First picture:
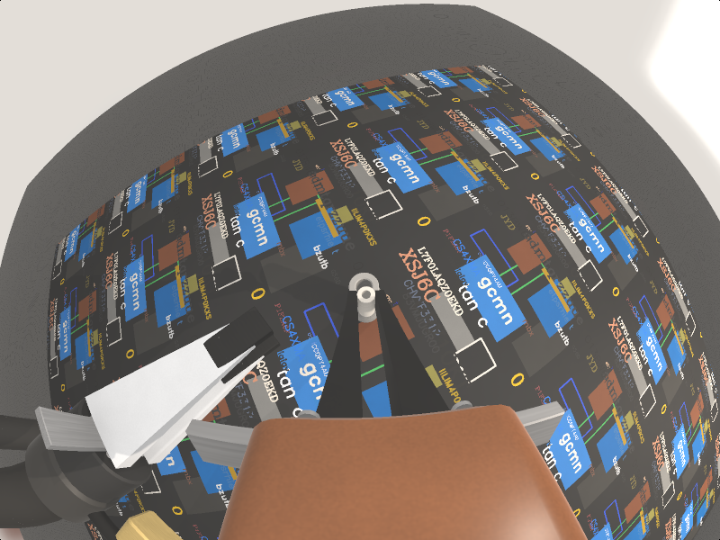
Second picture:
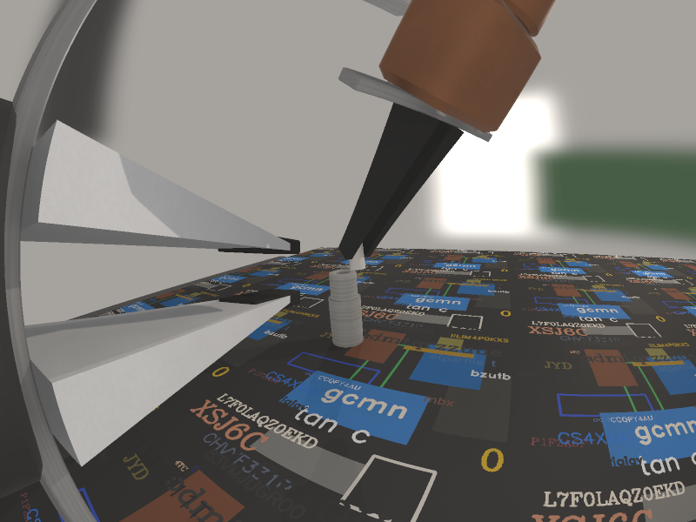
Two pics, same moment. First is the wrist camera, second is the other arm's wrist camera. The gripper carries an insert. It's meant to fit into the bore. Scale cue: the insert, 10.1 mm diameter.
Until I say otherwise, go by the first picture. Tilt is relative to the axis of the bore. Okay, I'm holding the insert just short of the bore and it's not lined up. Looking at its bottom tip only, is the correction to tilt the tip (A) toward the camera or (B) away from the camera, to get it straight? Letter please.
B
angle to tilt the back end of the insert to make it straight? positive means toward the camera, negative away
+6.2°
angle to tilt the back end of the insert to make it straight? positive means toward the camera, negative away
+6.2°
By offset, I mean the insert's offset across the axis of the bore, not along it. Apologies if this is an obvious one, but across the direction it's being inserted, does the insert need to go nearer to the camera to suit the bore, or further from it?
further
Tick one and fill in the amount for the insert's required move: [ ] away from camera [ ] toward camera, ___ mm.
Away from camera, 16.6 mm
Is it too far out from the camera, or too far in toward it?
Too far in toward the camera, 16.6 mm.
